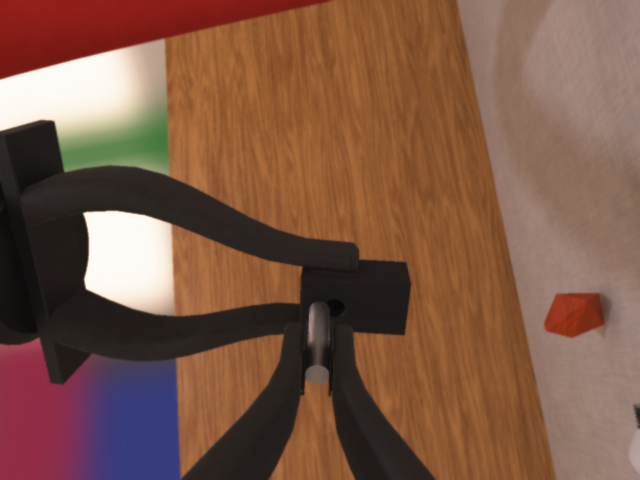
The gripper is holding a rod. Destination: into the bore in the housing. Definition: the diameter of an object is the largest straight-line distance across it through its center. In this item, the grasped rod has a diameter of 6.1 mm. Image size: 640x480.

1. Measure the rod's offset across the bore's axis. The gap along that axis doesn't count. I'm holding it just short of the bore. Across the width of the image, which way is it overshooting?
To the left.

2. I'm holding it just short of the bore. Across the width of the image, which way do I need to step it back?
To the right.

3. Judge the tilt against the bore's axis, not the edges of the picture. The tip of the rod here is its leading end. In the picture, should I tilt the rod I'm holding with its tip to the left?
No

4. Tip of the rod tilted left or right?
Left
